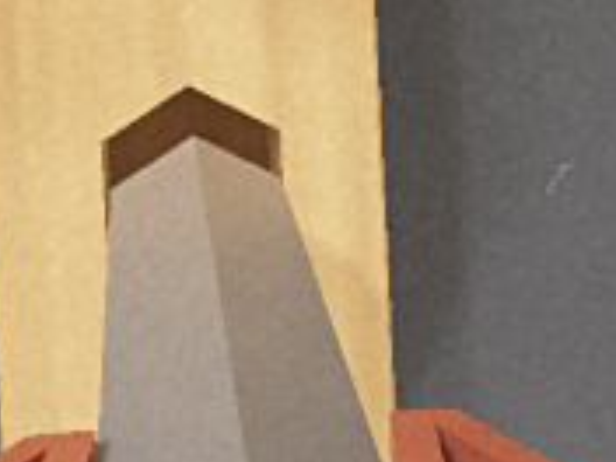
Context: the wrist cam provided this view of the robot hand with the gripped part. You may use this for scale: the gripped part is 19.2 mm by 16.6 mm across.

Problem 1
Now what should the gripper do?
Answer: It's lined up and straight, so slide it straight in.
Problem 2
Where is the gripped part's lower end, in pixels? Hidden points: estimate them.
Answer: [199, 232]
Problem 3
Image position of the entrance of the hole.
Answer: [193, 186]
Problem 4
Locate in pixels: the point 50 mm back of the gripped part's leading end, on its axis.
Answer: [220, 386]
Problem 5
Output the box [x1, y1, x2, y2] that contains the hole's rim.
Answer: [101, 90, 285, 282]
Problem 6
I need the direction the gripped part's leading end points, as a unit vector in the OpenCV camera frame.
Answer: [-0.12, -0.08, 0.99]
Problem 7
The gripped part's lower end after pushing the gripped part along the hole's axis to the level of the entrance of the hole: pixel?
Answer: [193, 190]
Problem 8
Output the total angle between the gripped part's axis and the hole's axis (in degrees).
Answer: 0°
